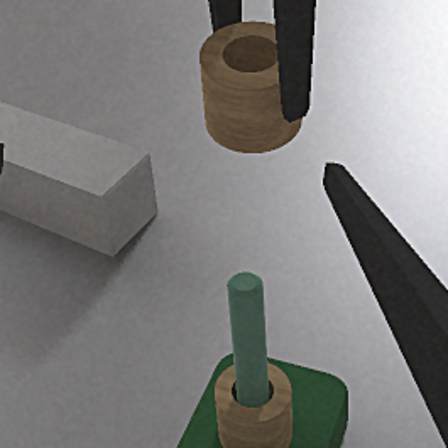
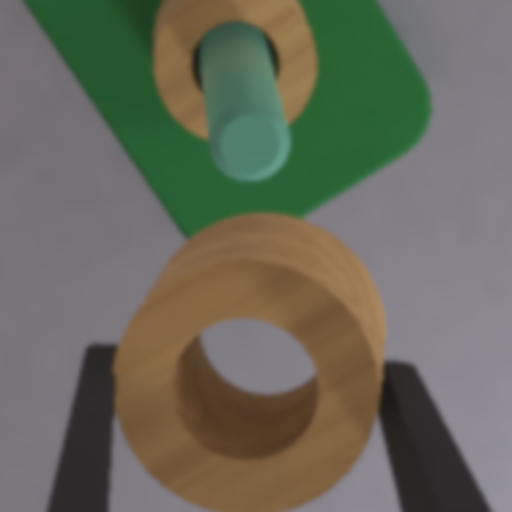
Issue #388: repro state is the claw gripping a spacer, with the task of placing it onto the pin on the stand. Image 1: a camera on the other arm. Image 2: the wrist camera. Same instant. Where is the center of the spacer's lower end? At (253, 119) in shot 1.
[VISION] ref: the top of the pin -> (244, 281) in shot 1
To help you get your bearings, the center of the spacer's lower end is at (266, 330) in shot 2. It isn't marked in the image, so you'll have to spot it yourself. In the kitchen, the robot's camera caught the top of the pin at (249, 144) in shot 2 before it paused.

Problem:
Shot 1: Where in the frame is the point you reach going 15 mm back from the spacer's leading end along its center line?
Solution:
(251, 56)
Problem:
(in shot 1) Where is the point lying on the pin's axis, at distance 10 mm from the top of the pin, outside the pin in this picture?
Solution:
(242, 245)
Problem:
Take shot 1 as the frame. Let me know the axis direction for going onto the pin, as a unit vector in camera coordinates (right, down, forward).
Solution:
[0.09, 0.80, 0.60]
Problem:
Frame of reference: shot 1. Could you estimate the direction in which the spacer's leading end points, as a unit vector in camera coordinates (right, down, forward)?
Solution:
[0.07, 0.69, 0.72]
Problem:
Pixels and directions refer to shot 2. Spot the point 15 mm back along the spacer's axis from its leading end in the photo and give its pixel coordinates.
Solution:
(246, 388)
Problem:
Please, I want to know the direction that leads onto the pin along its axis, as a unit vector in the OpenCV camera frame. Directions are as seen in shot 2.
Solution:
[-0.07, -0.35, 0.94]
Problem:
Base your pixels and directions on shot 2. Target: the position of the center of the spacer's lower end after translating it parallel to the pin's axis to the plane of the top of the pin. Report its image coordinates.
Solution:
(244, 188)
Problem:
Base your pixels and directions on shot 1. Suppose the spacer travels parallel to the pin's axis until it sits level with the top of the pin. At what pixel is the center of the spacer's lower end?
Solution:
(262, 273)
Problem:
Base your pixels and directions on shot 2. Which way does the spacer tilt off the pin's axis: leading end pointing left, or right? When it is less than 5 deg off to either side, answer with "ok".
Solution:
Right
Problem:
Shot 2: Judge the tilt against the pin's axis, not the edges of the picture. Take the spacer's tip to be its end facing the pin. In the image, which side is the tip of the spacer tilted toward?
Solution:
Right
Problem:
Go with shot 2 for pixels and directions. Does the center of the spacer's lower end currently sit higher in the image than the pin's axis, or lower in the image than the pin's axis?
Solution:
Lower
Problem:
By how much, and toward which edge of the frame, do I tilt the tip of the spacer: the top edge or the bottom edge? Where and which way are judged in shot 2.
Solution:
5° toward the top edge
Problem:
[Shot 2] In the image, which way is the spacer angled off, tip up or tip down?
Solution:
Tip down
